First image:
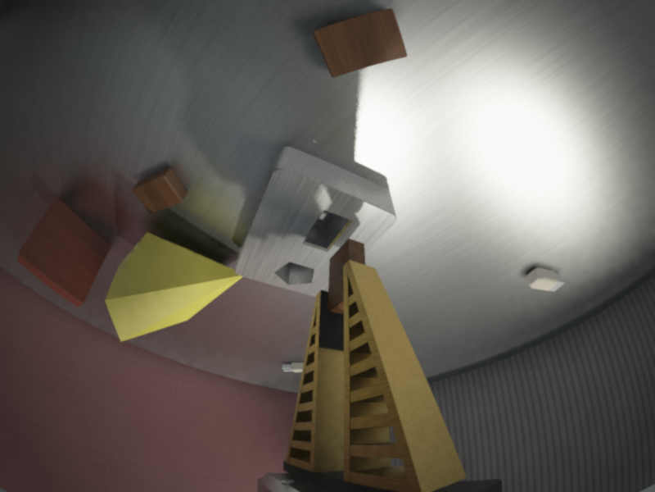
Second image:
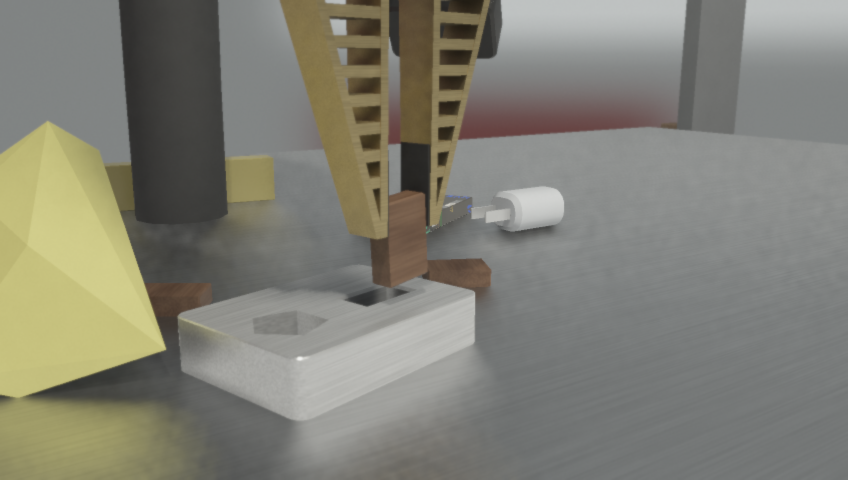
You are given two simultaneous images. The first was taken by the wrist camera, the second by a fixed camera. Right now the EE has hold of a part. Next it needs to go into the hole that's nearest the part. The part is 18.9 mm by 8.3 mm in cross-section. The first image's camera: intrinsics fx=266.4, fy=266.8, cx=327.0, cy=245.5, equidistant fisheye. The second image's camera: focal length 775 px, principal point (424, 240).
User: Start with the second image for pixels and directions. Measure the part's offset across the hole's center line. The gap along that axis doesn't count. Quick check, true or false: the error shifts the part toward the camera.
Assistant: True

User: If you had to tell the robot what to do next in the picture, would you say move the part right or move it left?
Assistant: I'd say move it left.

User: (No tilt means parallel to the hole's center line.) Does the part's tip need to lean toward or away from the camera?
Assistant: It needs to lean toward the camera.

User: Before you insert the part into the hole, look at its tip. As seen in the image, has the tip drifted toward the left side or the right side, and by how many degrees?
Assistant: The right side, 2 degrees

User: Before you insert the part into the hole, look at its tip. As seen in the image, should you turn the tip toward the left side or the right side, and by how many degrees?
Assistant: The left side, 2 degrees
